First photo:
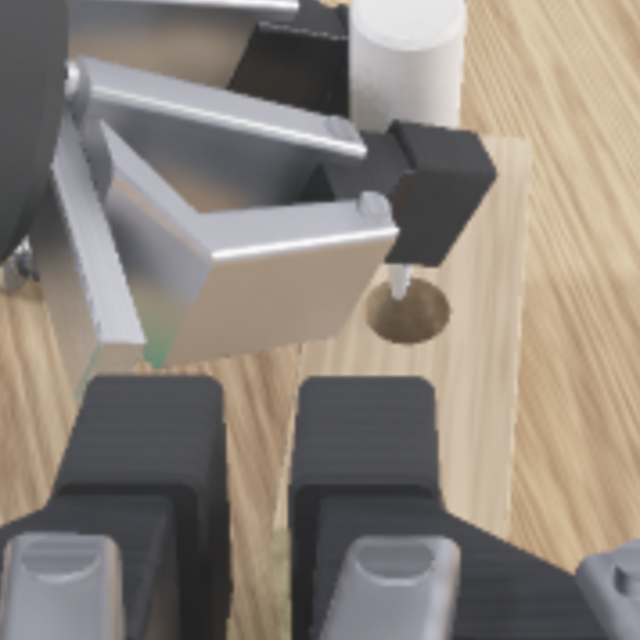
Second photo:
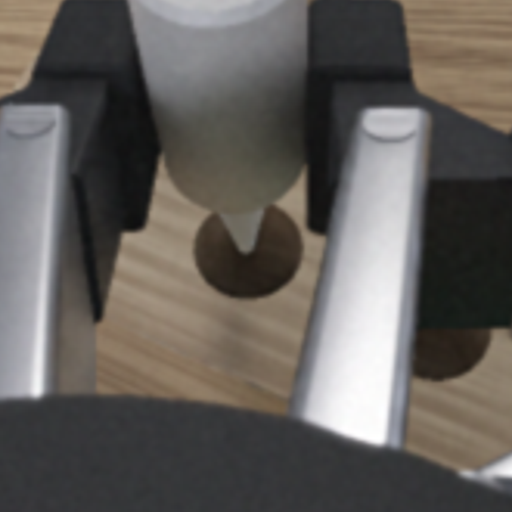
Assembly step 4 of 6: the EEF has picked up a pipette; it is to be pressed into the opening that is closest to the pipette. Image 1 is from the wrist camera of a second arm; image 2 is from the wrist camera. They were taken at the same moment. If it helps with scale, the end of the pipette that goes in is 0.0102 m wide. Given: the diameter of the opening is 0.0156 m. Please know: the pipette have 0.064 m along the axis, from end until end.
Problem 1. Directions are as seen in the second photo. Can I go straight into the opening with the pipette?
Yes. It's lined up and straight, so slide it straight in.
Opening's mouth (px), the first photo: (406, 310)
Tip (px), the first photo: (398, 295)
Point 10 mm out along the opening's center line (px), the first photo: (408, 273)
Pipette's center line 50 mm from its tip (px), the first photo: (406, 80)
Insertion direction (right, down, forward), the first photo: [-0.01, 0.57, 0.82]
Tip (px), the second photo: (245, 245)
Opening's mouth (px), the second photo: (248, 248)
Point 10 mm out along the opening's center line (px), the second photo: (244, 218)
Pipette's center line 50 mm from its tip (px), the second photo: (222, 35)
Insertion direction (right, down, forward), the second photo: [0.00, 0.57, 0.82]
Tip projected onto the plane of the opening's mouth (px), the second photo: (247, 259)
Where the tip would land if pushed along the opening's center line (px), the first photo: (397, 312)
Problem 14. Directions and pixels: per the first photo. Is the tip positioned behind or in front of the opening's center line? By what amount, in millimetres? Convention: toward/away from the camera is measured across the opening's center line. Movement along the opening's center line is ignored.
In front, 0.6 mm
